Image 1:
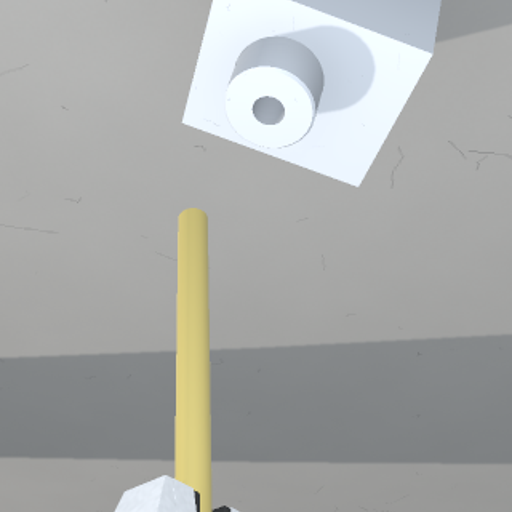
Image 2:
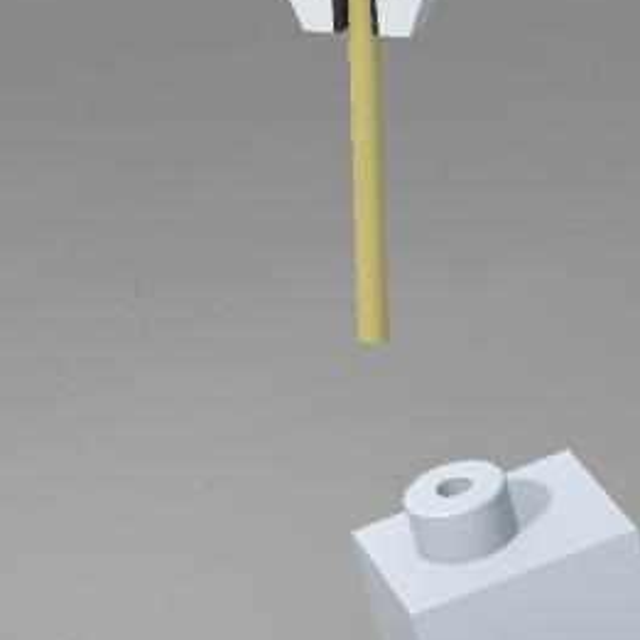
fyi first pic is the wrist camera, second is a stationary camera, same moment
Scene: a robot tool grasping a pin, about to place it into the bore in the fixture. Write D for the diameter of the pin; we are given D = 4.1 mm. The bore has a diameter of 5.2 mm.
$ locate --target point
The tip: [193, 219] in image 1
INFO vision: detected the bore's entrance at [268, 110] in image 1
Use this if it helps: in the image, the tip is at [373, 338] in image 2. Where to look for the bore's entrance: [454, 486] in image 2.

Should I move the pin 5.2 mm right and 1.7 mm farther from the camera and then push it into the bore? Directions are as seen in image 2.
Not yet. Swing the pin's tail end 13 deg left and 6 deg closer to the camera, pivoting on its tip. Then make that move, and slide it straight in.
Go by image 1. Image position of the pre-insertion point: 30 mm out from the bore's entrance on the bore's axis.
[224, 250]
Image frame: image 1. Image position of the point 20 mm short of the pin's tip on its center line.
[193, 334]
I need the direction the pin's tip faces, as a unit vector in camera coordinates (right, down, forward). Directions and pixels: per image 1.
[0.00, -0.85, 0.52]
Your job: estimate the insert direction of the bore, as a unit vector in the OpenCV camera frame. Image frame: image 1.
[0.25, -0.83, 0.50]
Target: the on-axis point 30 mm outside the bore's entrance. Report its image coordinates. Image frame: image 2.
[402, 296]
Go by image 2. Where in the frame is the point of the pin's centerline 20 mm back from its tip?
[369, 196]
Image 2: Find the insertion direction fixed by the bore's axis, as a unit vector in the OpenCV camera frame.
[0.25, 0.90, 0.36]
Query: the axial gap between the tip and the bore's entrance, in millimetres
25.9
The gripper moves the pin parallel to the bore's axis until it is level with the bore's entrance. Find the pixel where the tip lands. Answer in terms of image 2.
[419, 502]
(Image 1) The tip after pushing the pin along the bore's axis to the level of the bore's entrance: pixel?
[234, 102]
